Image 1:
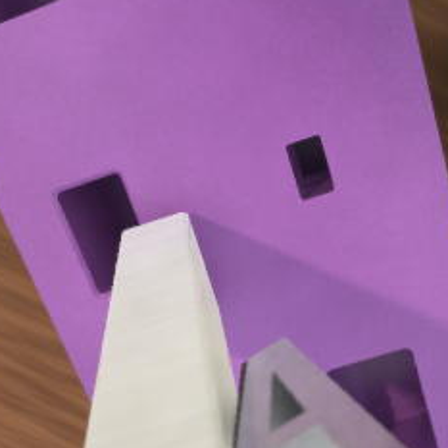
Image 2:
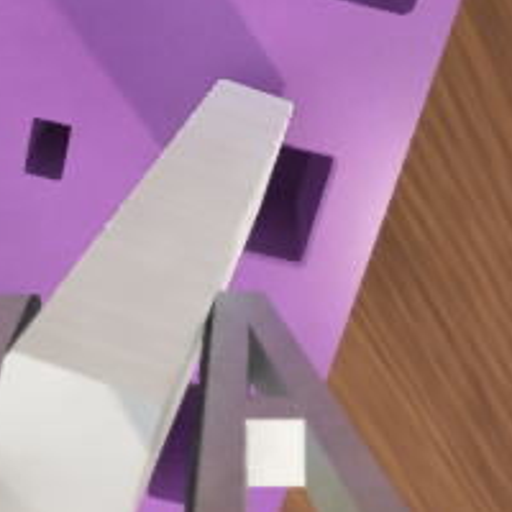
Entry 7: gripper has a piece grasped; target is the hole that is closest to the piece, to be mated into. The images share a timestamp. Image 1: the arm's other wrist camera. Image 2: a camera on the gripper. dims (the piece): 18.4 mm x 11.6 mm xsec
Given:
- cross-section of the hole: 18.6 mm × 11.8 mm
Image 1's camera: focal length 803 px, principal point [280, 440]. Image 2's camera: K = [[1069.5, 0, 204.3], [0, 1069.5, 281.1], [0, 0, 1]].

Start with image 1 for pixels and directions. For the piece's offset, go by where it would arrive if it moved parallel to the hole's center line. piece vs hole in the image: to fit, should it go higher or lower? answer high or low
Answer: high
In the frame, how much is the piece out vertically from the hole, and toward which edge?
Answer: 5 mm, toward the bottom edge
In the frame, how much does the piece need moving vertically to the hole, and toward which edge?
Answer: 5 mm, toward the top edge
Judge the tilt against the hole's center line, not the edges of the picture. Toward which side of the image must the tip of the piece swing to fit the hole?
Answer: Right
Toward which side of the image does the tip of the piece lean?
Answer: Left
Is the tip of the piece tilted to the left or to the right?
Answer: The tip is tilted to the left.
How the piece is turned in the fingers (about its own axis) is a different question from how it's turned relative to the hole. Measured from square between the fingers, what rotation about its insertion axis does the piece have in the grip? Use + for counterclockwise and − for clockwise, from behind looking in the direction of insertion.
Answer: -19°
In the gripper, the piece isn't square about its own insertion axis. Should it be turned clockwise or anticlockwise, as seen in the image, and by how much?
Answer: anticlockwise, 19°
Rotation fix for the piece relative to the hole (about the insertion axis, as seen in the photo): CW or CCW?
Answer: CCW
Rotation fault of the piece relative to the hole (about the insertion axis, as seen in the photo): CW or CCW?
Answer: CW
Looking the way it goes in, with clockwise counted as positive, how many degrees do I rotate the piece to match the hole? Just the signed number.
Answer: -3
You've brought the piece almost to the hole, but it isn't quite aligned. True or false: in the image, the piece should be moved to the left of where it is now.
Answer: True
